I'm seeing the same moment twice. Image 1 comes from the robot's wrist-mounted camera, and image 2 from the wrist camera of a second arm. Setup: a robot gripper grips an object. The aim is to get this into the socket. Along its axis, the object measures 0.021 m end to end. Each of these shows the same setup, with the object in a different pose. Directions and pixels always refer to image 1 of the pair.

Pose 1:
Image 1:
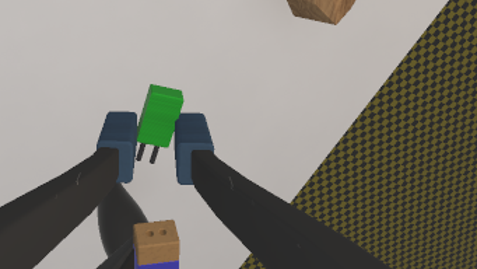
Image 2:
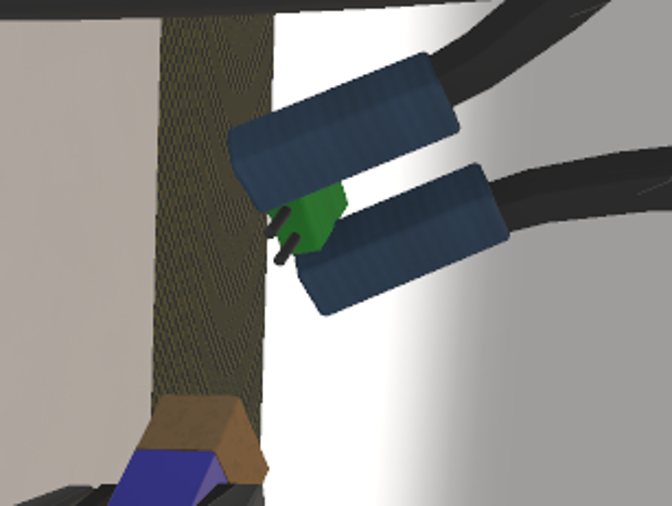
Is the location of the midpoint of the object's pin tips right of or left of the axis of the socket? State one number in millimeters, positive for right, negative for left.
-2.9
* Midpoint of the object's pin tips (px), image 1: (145, 160)
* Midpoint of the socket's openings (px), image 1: (156, 232)

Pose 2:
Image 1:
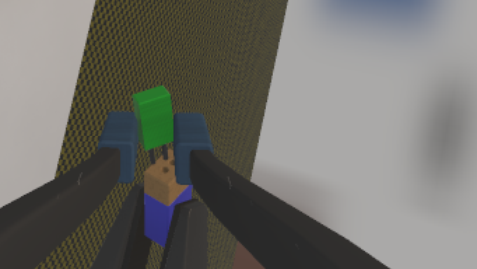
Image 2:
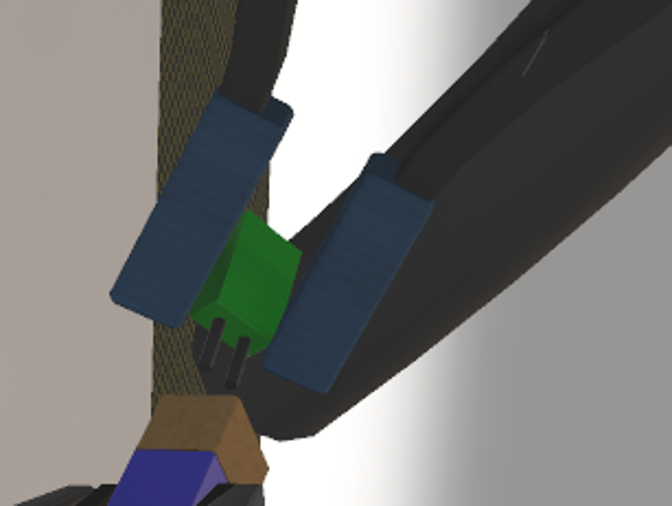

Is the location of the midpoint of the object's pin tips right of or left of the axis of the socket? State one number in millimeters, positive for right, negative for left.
-2.4
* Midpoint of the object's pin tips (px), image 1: (159, 160)
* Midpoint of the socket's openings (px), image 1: (168, 165)

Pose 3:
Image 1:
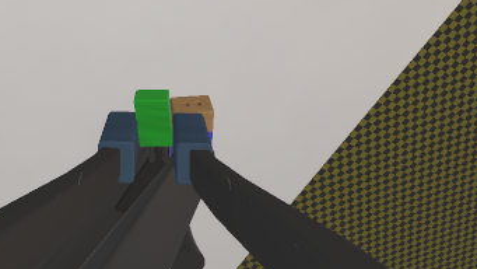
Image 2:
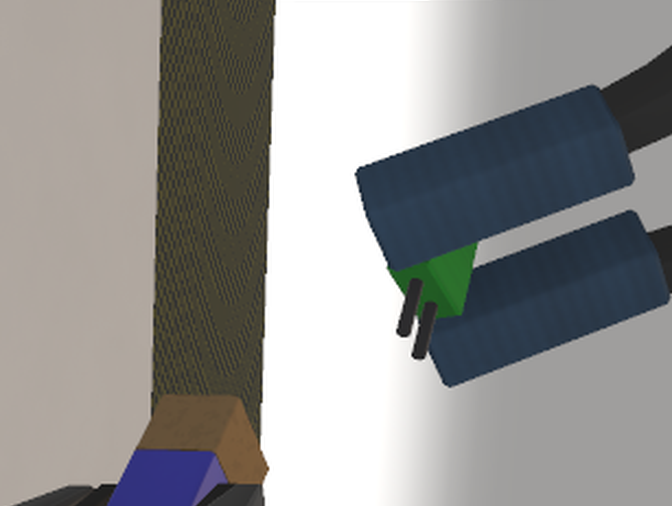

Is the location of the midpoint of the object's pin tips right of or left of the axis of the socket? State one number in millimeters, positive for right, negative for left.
-8.3
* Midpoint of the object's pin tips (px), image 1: (159, 160)
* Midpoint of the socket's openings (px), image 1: (191, 103)

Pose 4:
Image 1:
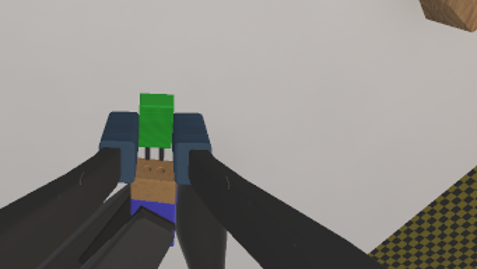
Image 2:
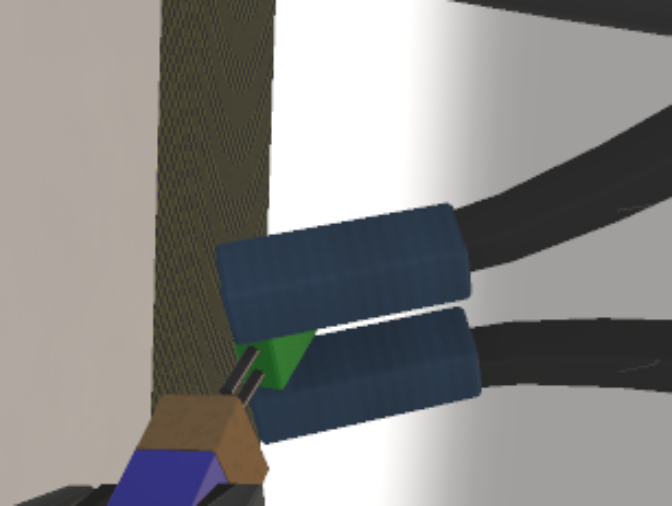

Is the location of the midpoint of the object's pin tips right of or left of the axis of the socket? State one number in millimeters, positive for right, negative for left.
0.0
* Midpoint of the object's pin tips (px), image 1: (154, 158)
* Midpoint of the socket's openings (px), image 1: (154, 169)

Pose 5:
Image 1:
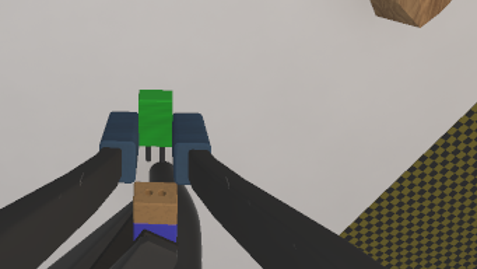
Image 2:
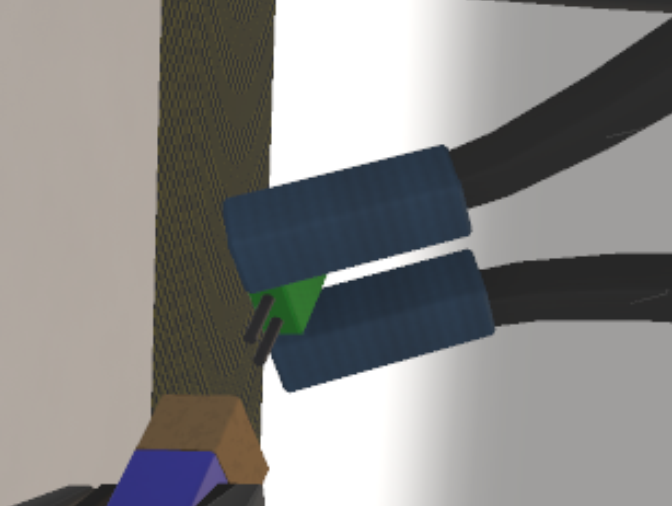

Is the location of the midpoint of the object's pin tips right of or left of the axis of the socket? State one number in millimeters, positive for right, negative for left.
0.0
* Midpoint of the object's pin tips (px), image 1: (155, 160)
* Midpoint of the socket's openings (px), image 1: (155, 192)

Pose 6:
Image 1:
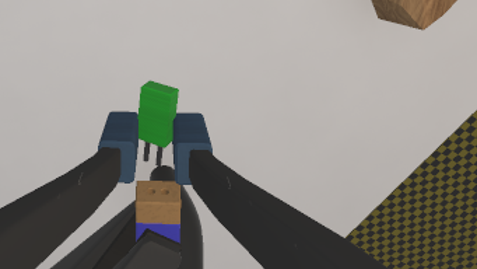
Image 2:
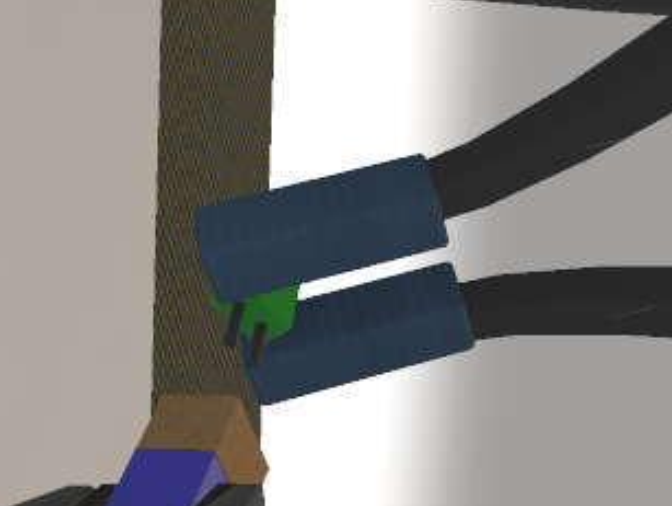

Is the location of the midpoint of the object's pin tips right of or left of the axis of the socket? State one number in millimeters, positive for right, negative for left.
-1.5
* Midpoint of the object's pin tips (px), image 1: (152, 162)
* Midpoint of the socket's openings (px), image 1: (158, 191)
